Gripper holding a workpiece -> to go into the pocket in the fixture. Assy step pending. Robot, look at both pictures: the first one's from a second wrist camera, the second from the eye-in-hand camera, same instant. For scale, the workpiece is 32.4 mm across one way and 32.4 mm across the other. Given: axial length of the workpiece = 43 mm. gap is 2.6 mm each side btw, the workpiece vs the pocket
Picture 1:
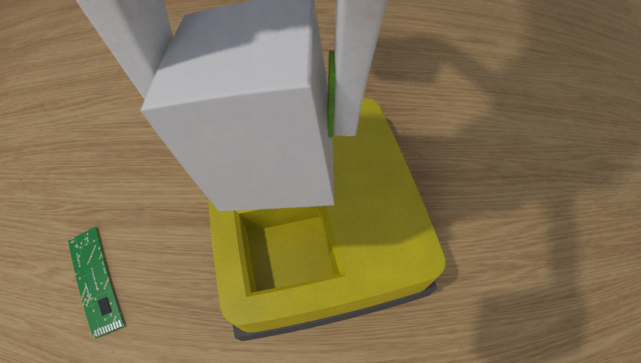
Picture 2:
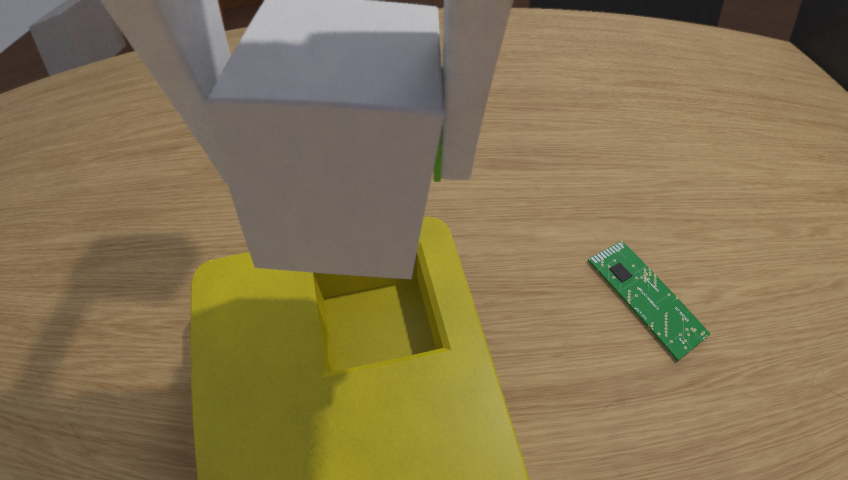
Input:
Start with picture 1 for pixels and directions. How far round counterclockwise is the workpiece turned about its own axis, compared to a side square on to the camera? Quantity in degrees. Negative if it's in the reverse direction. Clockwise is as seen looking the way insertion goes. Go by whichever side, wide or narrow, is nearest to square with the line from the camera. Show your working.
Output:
Across its leading end, its midline runs from (228, 163) to (331, 155)
Square to the camera, that would run from (229, 179) to (327, 140)
So it's rolled about 21° clockwise
=> -21

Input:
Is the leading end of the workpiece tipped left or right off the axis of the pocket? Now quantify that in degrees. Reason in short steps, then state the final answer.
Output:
Leading end at (278, 159)
30 mm back along its center line: (249, 86)
If it were straight, that would be at (266, 83)
The difference has a component of 16.9 px left
At about 4.39 px/mm, that's 16.9 / 4.39 = 3.8 mm
Its rear end leans asin(3.8 / 30) = 7° that way, so its leading end points right
=> 7 deg right

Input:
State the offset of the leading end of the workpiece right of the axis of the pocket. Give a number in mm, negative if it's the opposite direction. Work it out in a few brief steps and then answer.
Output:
Leading end at (278, 159), pocket at (286, 241)
Gap along the axis ≈ 54.7 mm
Pushed straight in, it lands at (291, 234)
Its miss has a component of 6.3 px right
Scale that way ≈ 2.33 px/mm
Offset = 6.3 / 2.33 = 2.7 mm
=> 2.7

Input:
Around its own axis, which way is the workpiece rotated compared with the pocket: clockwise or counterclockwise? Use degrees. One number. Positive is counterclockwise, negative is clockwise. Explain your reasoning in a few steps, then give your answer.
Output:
Across its leading end, its midline runs from (228, 163) to (331, 155)
Matched to the pocket, that would run from (228, 173) to (329, 145)
So it's rolled about 13° clockwise
=> -13

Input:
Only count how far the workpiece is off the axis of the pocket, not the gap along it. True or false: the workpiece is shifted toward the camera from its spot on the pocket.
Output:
False

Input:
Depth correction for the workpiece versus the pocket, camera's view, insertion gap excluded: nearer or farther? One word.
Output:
nearer
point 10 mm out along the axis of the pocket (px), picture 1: (284, 231)
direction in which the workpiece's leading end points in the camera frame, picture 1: [0.12, 0.51, 0.85]
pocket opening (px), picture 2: (373, 305)
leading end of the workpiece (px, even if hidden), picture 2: (340, 212)
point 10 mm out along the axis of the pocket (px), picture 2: (370, 291)
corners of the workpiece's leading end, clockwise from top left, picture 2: (284, 158), (411, 167), (408, 278), (257, 267)
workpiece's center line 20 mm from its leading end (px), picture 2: (338, 147)
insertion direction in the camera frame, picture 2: [0.00, 0.56, 0.83]
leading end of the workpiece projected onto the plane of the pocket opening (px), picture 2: (366, 315)

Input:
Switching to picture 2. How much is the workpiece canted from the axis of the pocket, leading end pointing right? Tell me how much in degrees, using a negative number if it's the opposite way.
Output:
-7

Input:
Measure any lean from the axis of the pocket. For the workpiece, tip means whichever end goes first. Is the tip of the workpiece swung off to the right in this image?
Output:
No.
